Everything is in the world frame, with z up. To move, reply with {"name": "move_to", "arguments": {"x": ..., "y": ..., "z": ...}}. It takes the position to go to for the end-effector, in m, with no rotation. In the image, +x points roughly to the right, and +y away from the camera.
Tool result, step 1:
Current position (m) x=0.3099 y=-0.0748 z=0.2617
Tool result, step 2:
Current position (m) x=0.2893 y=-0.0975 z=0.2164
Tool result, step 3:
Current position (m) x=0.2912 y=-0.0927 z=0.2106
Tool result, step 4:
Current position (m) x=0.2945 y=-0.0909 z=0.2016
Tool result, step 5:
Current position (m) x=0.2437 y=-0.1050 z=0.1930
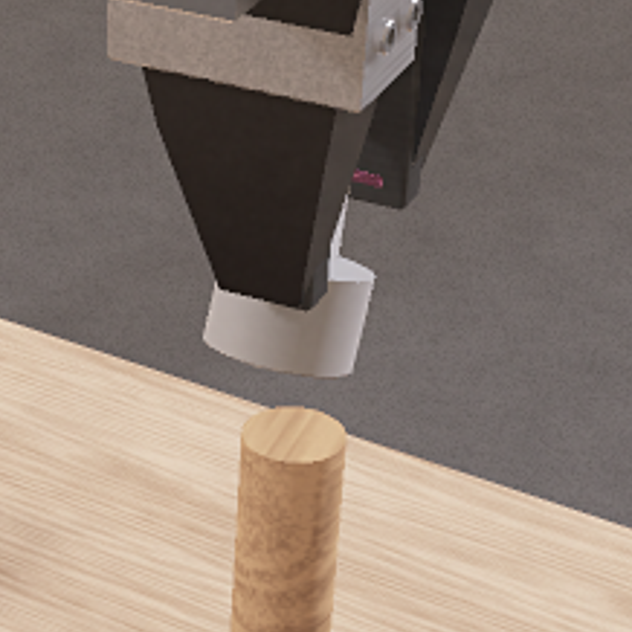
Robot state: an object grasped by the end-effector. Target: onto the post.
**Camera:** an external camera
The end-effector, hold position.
{"name": "move_to", "arguments": {"x": 0.2437, "y": -0.1050, "z": 0.1930}}
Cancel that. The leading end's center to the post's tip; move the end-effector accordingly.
{"name": "move_to", "arguments": {"x": 0.2473, "y": -0.1023, "z": 0.1780}}
